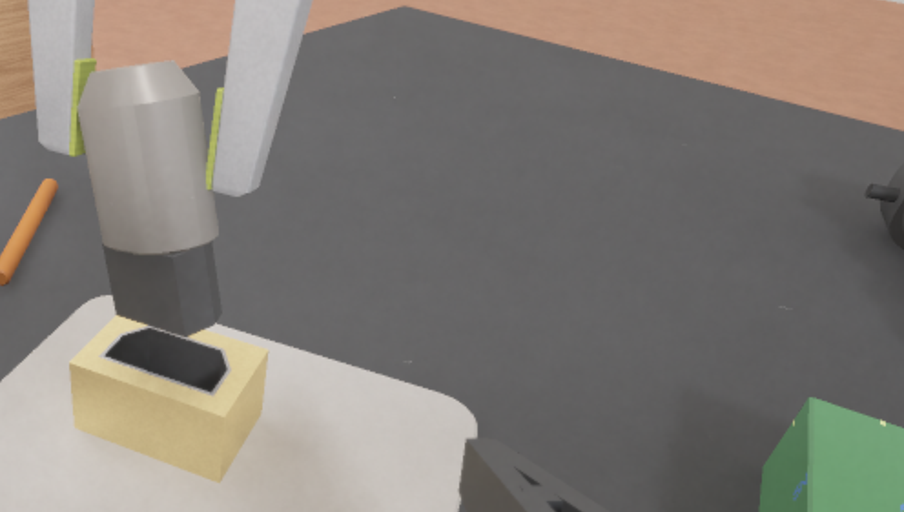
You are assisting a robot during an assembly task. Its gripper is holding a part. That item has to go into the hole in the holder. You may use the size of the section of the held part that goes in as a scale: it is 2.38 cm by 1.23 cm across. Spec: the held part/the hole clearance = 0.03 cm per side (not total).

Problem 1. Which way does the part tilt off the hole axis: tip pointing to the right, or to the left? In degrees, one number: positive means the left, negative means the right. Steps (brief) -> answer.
Tip at (173, 316)
30 mm back along its center line: (148, 170)
If it were straight, that would be at (175, 183)
The difference has a component of 27.9 px to the left
At about 5.38 px/mm, that's 27.9 / 5.38 = 5.2 mm
Its top leans asin(5.2 / 30) = 10° that way, so its tip points to the right
So: -10
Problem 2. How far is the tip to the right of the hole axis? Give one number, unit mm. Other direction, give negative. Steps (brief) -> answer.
Tip at (173, 316), hole at (170, 356)
Gap along the axis ≈ 7.8 mm
Pushed straight in, it lands at (172, 346)
Its miss has a component of 1.6 px to the right
Scale that way ≈ 4.8 px/mm
Offset = 1.6 / 4.8 = 0.3 mm
So: +0.3
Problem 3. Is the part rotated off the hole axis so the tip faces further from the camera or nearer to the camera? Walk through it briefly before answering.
If it were straight, the part would be seen about 54° from end-on
It's seen about 71° from end-on
Its top leans 71 - 54 = 17° further from the camera, so its tip points nearer to the camera
So: Nearer
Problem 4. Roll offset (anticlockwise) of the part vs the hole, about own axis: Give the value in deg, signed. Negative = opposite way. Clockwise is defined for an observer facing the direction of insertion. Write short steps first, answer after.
Across its tip, its midline runs from (149, 326) to (196, 307)
Matched to the hole, that would run from (158, 328) to (186, 305)
So it's rolled about 24° clockwise
So: -24
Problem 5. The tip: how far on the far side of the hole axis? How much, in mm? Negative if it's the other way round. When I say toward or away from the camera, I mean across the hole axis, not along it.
+3.1
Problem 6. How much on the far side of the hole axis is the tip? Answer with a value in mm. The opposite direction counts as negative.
+3.1
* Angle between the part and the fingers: 16°
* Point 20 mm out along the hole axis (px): (172, 274)
